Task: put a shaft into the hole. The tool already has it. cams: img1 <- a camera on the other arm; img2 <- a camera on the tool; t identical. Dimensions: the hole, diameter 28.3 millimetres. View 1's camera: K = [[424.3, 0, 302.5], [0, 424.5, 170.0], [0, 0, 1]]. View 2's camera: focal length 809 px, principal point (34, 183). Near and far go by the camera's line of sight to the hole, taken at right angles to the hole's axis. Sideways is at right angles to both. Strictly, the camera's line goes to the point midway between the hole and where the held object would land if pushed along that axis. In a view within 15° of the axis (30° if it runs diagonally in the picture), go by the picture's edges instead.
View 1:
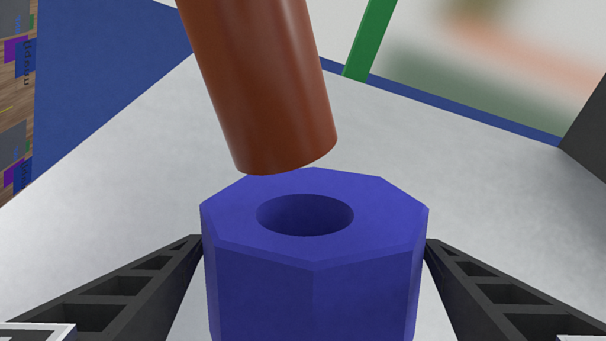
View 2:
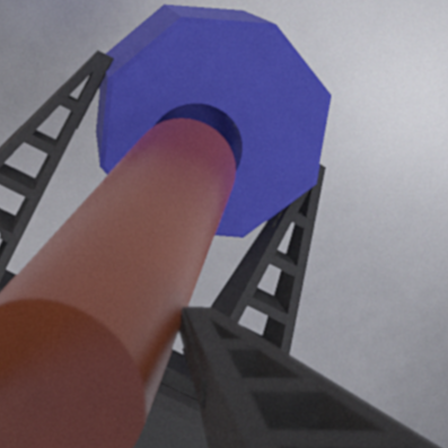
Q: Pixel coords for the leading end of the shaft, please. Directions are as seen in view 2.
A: (182, 169)

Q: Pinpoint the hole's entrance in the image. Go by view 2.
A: (194, 150)

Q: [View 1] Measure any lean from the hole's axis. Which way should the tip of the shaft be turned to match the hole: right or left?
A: Left

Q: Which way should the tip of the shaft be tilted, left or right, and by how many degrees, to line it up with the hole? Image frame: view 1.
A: Left, 15 degrees

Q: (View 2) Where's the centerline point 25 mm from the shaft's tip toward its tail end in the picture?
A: (165, 196)

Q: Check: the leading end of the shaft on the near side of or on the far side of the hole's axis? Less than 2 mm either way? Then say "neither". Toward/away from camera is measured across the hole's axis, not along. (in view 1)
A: Near side

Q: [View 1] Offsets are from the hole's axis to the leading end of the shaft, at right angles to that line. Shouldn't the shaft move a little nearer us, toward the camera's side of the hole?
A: No

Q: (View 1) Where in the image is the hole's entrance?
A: (304, 212)

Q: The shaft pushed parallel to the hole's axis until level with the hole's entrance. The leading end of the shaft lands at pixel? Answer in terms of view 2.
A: (173, 151)

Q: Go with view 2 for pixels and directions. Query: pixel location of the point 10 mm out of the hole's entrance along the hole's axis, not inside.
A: (199, 159)

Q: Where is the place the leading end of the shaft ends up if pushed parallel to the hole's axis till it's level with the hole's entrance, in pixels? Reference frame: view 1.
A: (286, 216)

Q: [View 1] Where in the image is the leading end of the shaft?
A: (285, 148)

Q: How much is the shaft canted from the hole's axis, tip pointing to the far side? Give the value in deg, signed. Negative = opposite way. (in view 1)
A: 7

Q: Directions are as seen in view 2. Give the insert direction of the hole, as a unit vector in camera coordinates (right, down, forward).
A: [0.05, -0.29, 0.96]

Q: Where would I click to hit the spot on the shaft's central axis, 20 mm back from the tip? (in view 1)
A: (263, 75)

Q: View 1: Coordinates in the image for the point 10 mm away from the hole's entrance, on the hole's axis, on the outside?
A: (304, 180)
